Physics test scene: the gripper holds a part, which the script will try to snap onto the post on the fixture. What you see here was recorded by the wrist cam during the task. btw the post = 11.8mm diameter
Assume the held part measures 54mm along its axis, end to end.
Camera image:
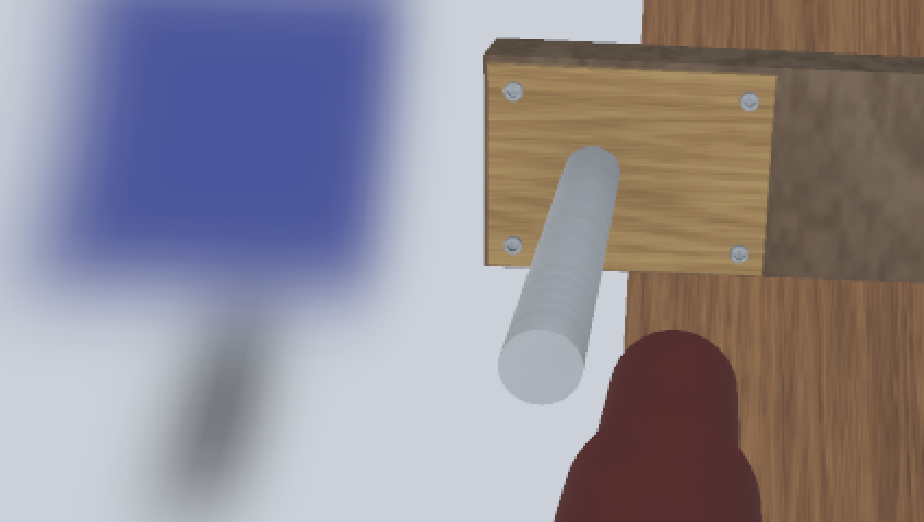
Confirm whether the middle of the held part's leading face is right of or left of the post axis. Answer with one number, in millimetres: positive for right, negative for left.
18.5
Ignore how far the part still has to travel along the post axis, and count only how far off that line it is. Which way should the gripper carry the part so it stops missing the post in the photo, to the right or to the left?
It should carry it to the left.
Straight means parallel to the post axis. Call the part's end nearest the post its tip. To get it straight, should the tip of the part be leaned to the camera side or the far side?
Lean it 9.0° to the camera side.
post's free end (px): (540, 367)
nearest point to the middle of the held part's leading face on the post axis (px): (535, 385)
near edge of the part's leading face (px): (683, 329)
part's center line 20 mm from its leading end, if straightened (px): (670, 509)
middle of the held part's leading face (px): (673, 391)
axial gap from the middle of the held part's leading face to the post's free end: 3.8 mm
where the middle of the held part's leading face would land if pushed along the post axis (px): (674, 373)
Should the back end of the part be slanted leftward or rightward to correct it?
It should be slanted rightward.
